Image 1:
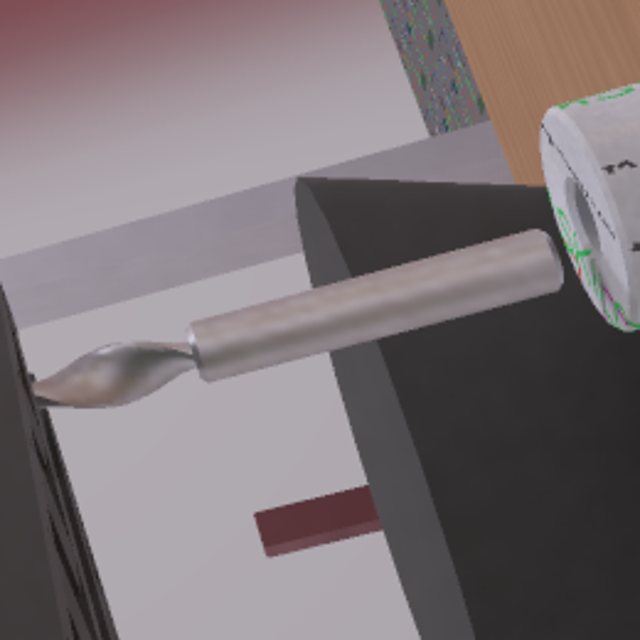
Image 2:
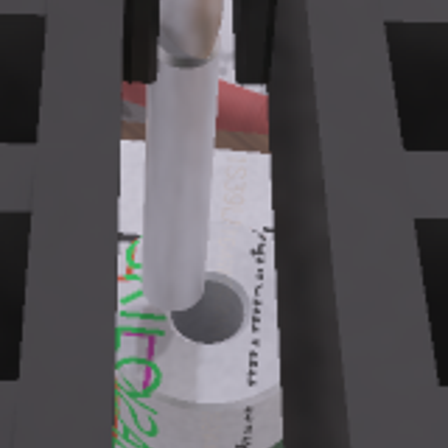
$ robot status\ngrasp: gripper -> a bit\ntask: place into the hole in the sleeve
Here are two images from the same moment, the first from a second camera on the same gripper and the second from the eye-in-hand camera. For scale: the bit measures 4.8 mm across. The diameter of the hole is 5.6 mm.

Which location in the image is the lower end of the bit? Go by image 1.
(553, 257)

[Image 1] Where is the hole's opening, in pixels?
(582, 220)

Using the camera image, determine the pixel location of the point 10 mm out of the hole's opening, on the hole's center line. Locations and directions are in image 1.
(443, 257)

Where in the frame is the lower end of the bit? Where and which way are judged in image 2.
(172, 287)

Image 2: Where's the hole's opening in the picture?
(207, 307)

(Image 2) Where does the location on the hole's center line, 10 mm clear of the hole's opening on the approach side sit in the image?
(213, 223)

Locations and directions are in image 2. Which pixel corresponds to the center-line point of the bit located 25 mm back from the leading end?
(184, 56)

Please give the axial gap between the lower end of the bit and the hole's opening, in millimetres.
2.4 mm

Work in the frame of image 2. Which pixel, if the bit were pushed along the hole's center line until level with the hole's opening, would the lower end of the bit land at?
(171, 307)

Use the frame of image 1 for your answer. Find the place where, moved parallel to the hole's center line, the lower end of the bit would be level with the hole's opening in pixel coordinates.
(586, 249)

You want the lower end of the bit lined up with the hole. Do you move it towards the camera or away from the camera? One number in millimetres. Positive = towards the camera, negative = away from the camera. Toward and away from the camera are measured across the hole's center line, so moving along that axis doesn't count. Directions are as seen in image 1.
1.7

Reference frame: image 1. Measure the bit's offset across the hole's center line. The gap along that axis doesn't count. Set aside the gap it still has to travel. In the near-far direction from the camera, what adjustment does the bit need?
Move it nearer the camera.

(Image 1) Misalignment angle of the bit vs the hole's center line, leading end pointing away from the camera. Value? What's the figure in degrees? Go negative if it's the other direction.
0
